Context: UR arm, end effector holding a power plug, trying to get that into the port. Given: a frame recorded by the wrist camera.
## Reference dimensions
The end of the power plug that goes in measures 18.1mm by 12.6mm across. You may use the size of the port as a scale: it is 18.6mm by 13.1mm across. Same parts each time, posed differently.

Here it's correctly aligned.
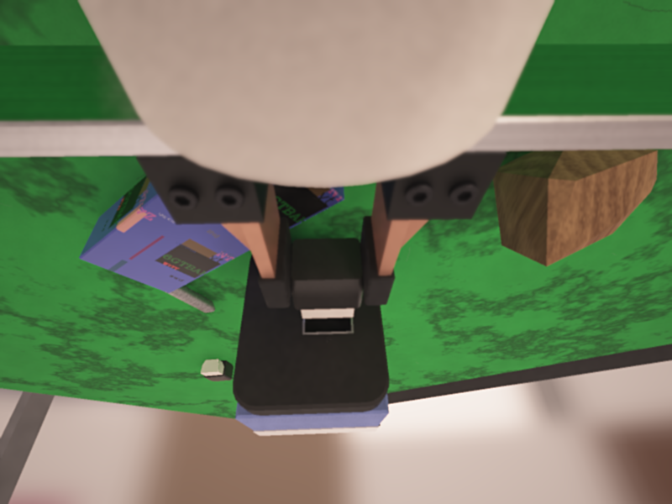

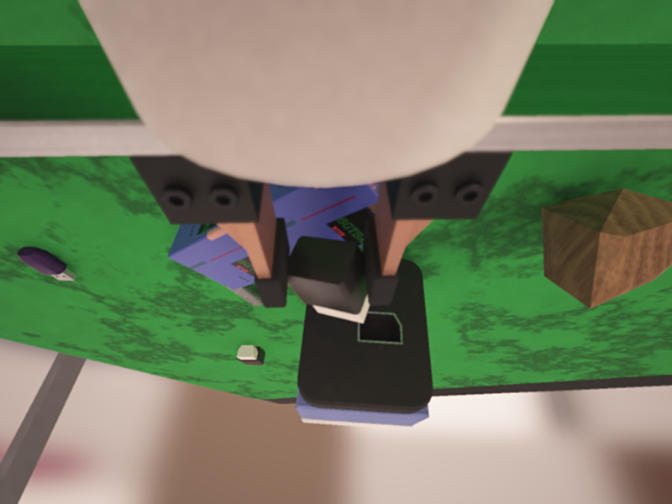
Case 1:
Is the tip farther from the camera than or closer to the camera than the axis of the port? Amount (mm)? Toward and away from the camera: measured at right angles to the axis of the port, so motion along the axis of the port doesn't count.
Closer, 6.6 mm
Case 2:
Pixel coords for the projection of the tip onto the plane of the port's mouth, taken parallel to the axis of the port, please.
(343,332)

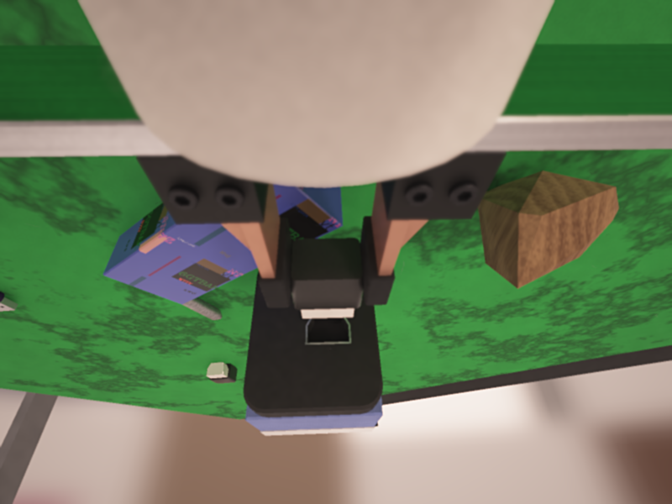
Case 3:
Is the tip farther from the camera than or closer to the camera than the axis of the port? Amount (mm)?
Closer, 1.7 mm
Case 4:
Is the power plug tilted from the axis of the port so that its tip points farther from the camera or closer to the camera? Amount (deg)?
0°
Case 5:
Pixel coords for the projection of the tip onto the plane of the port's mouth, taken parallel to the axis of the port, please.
(328,331)
